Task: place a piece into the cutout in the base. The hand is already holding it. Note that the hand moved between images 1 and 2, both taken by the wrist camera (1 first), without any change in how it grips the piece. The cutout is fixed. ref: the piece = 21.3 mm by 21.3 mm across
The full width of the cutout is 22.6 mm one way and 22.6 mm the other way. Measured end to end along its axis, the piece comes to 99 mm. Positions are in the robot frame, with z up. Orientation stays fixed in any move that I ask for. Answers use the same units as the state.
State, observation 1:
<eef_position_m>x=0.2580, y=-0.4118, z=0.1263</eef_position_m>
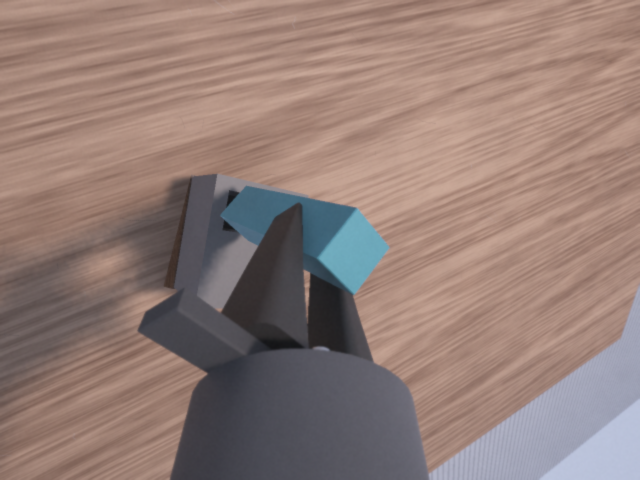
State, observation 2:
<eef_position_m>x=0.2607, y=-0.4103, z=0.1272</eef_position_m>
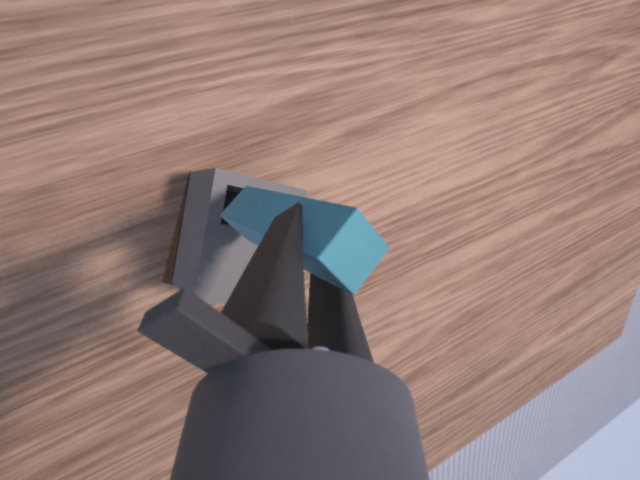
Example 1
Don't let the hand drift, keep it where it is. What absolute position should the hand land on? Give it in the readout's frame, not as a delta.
x=0.2607, y=-0.4103, z=0.1272
